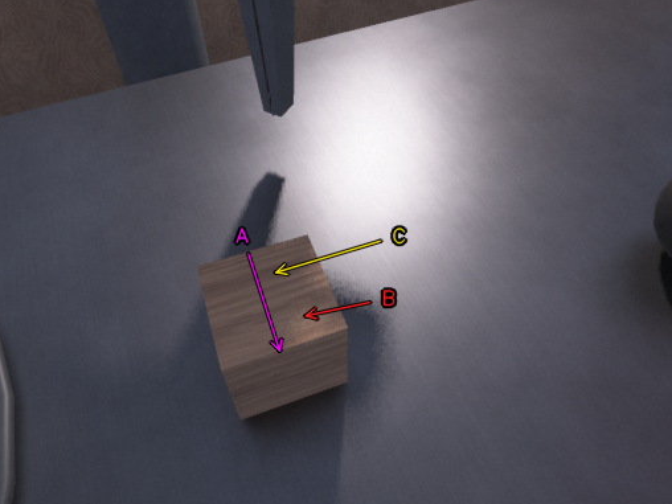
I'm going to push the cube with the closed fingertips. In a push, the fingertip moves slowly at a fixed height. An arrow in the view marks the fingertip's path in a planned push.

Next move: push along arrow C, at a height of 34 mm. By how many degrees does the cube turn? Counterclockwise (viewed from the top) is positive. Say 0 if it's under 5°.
32
